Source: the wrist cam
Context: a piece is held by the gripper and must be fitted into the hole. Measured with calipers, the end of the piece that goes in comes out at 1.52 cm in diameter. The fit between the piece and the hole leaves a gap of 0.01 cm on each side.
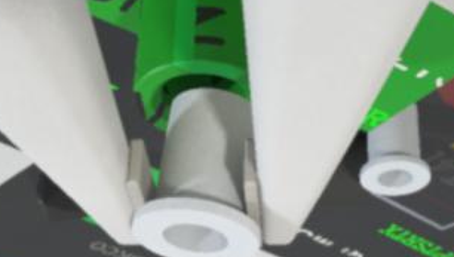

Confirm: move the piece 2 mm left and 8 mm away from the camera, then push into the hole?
No. Tilt the piece's back end 5.8° right, pivoting on its tip. Then make that move, and push it straight in.

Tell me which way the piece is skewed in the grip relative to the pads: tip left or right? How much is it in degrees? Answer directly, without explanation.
5.9° right

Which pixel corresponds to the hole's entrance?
(203, 104)

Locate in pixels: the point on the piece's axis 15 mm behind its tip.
(203, 191)

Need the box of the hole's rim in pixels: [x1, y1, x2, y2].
[160, 79, 246, 127]

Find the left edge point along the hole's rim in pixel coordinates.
(160, 101)

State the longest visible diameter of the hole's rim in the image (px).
86

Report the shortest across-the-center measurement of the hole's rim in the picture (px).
47

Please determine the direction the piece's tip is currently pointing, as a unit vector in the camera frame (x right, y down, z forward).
[0.10, -0.90, 0.42]

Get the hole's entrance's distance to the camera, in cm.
17.6 cm

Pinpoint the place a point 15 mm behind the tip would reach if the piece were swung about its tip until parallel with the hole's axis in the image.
(212, 191)

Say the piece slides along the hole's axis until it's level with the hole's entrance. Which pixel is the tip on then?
(217, 80)

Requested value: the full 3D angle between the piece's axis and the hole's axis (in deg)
5.9
